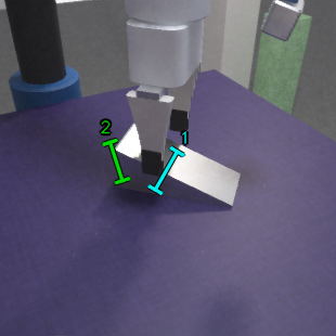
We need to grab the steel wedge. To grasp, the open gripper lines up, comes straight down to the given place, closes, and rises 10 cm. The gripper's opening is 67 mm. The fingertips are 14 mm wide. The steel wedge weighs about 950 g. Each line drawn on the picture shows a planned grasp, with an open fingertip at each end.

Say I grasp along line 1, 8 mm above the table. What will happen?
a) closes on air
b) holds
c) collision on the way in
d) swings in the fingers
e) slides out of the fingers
b
